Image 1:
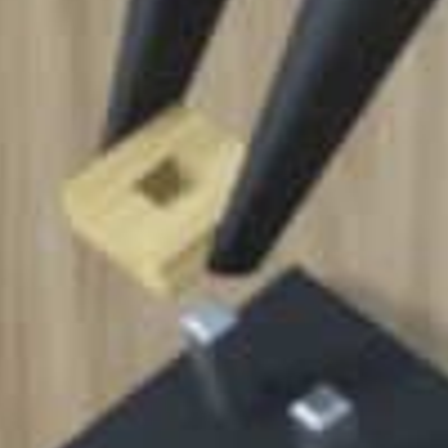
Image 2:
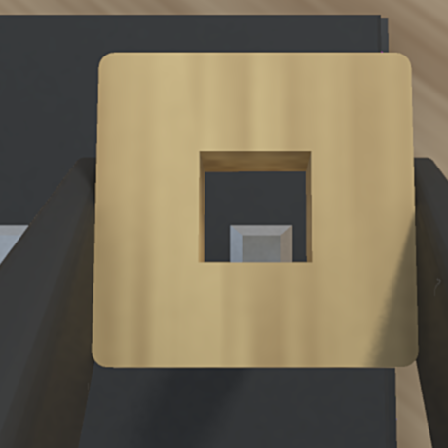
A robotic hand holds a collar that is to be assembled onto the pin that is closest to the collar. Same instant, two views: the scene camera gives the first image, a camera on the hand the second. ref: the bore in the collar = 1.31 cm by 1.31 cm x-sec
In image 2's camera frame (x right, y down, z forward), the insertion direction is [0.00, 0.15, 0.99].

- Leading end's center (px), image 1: (180, 217)
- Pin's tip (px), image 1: (208, 315)
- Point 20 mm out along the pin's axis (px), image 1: (191, 260)
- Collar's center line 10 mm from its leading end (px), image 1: (171, 188)
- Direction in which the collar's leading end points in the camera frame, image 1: [0.21, 0.58, 0.79]
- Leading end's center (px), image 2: (255, 221)
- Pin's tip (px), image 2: (261, 254)
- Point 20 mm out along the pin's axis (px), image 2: (262, 237)
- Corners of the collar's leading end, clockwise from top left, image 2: (114, 82), (396, 82), (402, 367), (107, 367)
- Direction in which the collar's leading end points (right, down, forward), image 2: [0.00, 0.15, 0.99]
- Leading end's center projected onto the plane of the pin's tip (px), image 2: (255, 254)
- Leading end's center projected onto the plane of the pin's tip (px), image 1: (211, 316)
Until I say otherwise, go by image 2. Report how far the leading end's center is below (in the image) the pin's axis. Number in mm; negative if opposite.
0
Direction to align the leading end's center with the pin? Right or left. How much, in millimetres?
Right, 1 mm
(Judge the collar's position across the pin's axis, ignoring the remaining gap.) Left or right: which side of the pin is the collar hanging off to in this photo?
left
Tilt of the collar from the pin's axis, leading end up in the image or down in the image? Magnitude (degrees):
0°
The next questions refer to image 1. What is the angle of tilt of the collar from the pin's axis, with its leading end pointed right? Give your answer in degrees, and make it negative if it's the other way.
0
